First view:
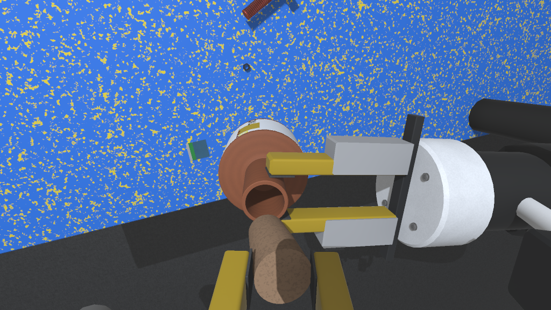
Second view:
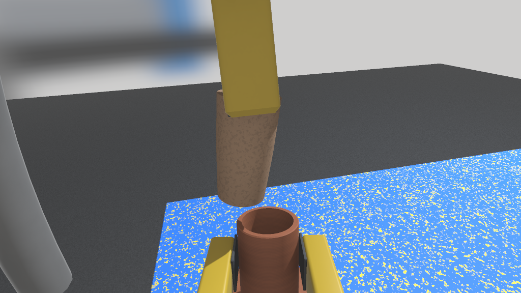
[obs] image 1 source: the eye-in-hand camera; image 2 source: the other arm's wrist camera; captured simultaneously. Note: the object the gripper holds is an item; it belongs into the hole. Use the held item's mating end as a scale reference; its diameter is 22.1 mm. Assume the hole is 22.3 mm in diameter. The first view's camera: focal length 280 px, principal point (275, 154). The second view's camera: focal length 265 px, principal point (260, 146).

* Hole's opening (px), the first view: (265, 202)
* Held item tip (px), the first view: (266, 231)
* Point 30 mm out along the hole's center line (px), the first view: (266, 231)
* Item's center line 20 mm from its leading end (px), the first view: (273, 250)
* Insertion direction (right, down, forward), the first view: [-0.06, -0.29, 0.96]
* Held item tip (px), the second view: (241, 193)
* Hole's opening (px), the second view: (267, 219)
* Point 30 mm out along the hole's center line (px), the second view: (265, 152)
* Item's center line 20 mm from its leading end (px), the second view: (244, 149)
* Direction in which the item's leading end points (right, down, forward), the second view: [-0.10, 0.93, 0.36]
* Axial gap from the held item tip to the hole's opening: 13 mm
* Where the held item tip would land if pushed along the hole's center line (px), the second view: (242, 222)
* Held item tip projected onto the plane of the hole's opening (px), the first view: (266, 219)
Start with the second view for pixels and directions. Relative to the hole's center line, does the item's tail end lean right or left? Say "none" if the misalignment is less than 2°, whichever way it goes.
Right
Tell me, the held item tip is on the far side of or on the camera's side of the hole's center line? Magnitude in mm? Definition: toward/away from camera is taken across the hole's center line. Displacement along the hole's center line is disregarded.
1 mm to the camera's side
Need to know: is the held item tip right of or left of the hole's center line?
Left
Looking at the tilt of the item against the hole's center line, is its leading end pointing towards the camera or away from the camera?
Away
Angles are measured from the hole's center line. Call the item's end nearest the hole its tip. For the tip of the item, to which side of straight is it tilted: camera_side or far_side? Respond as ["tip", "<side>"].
["tip", "far_side"]
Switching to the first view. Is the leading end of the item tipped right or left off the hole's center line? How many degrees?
8° left
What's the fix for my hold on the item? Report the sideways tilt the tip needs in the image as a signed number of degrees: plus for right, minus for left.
8°
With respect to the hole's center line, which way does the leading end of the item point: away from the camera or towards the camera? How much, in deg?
7° away
